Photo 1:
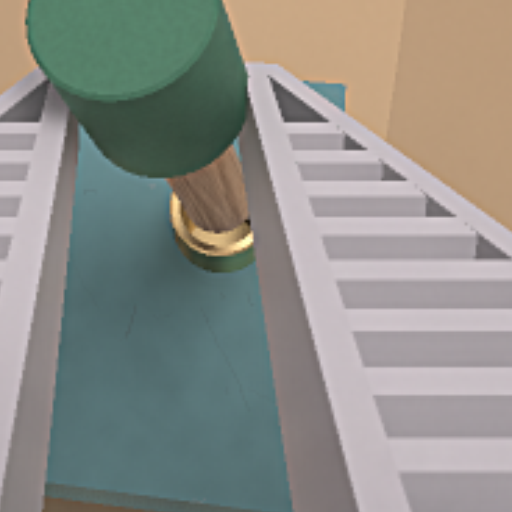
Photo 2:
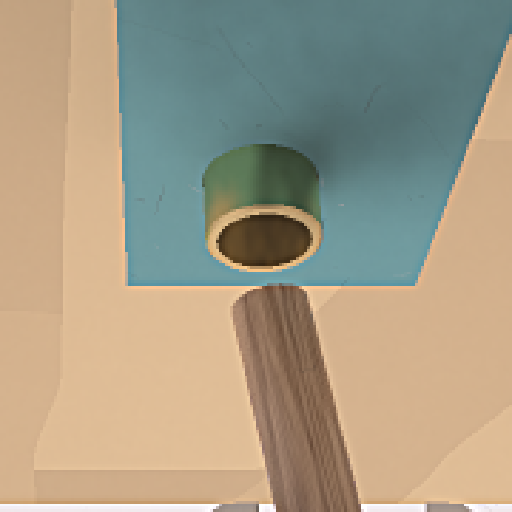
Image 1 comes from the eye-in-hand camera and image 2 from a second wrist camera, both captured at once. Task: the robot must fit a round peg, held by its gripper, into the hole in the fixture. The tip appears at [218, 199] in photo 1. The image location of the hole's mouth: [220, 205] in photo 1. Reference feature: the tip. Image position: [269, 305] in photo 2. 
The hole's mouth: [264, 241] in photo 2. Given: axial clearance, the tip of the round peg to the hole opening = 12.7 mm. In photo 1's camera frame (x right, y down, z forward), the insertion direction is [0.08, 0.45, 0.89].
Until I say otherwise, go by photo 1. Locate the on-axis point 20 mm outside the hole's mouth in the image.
[217, 163]

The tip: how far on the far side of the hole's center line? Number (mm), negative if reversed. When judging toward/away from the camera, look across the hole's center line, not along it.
-3

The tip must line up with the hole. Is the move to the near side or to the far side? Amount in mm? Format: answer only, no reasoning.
3 mm to the far side

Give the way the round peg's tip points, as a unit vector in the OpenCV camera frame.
[0.22, 0.44, 0.87]

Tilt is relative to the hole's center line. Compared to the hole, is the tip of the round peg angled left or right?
Right.

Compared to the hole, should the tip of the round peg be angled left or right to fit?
Left.

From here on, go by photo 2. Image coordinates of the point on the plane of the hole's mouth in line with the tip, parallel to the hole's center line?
[264, 228]

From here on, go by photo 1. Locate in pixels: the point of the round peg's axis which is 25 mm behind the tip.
[189, 143]

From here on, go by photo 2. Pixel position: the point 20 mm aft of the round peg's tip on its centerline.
[300, 432]

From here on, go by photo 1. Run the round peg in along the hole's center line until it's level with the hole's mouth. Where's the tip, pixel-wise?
[220, 224]

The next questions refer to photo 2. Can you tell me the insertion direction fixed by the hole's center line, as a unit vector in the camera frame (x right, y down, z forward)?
[-0.08, -0.92, 0.38]

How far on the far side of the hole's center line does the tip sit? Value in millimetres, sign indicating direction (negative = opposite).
-3

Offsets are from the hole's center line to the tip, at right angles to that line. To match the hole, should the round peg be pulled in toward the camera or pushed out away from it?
Pushed out
